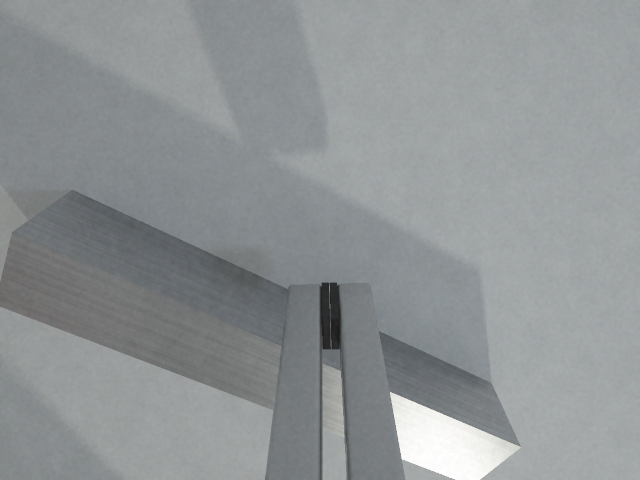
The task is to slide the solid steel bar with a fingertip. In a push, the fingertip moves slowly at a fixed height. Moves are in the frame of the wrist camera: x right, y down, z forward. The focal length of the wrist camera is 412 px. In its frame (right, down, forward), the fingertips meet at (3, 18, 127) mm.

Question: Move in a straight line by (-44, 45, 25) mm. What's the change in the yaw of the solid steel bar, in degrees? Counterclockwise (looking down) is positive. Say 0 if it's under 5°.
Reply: 32

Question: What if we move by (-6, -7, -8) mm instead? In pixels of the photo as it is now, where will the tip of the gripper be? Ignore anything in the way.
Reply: (308, 277)

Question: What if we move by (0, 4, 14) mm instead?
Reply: (328, 303)
